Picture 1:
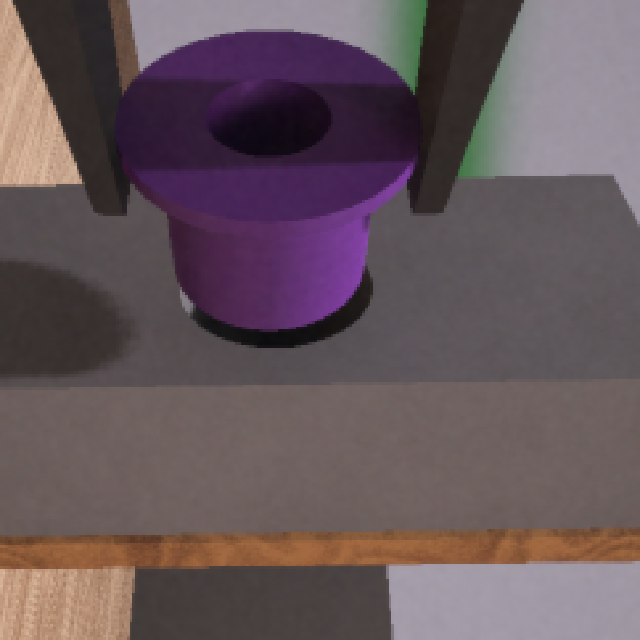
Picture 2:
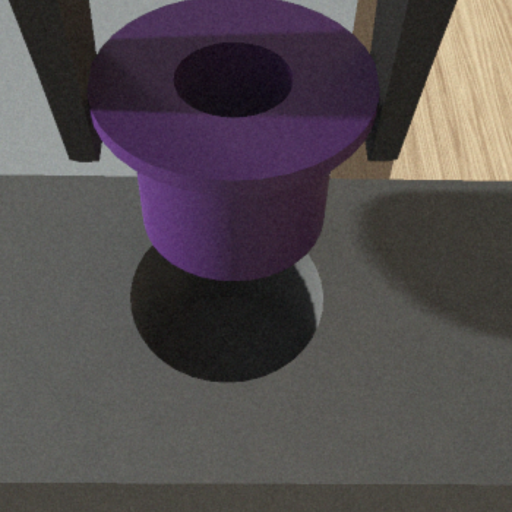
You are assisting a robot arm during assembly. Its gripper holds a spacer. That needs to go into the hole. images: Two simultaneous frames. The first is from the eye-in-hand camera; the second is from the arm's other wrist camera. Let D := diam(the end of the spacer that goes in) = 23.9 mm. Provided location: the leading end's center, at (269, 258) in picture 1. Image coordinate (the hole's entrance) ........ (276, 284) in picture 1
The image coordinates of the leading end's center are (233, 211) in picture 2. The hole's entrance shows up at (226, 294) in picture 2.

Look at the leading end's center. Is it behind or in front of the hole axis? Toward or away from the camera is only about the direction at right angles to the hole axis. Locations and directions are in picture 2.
behind

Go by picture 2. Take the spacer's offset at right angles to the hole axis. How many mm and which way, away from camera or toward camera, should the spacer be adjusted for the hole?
7 mm toward the camera.

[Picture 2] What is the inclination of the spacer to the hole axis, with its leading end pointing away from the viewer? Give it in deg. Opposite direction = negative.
-9

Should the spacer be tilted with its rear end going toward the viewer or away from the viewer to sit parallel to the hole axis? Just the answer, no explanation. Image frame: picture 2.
toward

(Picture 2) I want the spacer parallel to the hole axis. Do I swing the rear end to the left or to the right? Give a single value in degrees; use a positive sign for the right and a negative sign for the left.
1

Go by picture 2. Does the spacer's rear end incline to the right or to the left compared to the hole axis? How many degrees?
1° left
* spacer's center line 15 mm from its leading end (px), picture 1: (268, 158)
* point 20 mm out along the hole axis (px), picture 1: (273, 150)
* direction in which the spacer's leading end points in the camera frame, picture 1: [0.00, 0.54, 0.84]
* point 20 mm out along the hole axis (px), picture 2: (228, 207)
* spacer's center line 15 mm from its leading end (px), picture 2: (233, 117)
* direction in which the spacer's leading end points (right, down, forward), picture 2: [0.00, 0.54, 0.84]
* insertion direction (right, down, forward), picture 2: [-0.02, 0.40, 0.92]
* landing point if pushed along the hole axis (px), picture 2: (232, 251)
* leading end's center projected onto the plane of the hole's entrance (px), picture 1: (270, 316)

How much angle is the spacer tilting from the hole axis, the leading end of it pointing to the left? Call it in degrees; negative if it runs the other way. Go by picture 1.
1

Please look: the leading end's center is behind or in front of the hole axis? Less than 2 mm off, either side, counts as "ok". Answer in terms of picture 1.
in front

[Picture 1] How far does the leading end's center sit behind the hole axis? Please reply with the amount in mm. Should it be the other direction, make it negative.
-7
